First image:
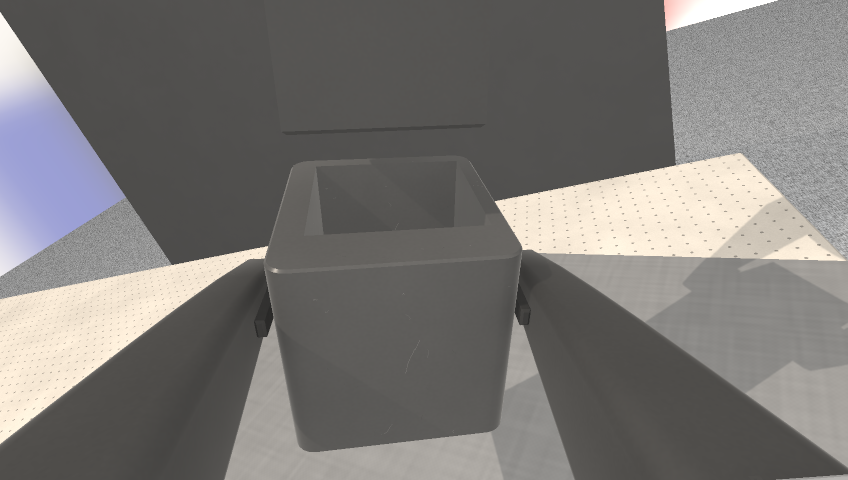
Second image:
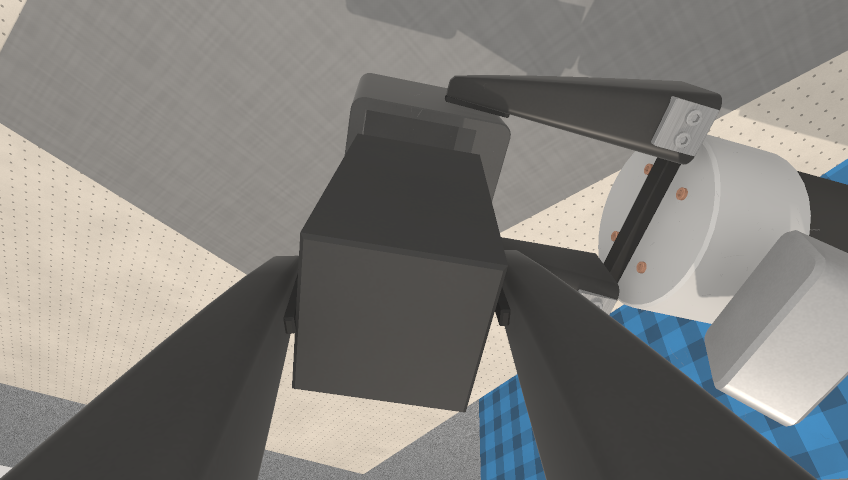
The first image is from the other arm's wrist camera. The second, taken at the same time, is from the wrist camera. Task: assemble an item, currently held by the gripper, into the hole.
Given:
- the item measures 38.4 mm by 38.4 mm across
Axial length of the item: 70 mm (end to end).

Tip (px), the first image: (379, 114)
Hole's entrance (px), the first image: (393, 192)
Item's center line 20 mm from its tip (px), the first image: (374, 16)
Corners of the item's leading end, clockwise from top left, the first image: (300, 104), (443, 100), (480, 127), (286, 135)
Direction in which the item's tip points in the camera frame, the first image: [0.00, 0.91, 0.41]
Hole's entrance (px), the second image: (411, 172)
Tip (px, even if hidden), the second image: (409, 199)
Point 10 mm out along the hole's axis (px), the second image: (412, 183)
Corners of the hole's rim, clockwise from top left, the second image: (365, 109), (476, 130), (451, 228), (351, 212)
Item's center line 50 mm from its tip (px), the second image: (398, 281)
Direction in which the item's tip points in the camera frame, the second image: [0.02, -0.46, 0.89]
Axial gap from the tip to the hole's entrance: 1.9 cm
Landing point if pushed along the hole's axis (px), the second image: (408, 179)
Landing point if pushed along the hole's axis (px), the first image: (382, 191)
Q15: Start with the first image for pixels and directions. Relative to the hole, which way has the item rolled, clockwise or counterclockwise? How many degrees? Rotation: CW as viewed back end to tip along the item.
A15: Counterclockwise, 2°
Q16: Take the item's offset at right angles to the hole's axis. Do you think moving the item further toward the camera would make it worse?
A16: No
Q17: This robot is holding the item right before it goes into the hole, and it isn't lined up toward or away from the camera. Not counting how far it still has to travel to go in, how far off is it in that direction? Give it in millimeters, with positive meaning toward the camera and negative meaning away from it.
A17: -1 mm
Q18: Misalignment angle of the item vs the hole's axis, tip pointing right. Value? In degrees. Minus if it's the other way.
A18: 0
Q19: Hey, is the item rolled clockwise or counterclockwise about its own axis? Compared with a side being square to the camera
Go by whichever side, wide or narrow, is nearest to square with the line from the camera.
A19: Counterclockwise
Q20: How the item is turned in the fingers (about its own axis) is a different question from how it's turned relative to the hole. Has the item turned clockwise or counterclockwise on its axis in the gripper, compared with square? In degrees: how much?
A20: Clockwise, 9°
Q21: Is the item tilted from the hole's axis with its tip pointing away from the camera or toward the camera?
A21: Toward
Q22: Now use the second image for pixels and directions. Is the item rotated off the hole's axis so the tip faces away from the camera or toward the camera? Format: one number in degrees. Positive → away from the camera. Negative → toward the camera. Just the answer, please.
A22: +1
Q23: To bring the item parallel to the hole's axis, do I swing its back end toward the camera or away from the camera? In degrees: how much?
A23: Away, 1°
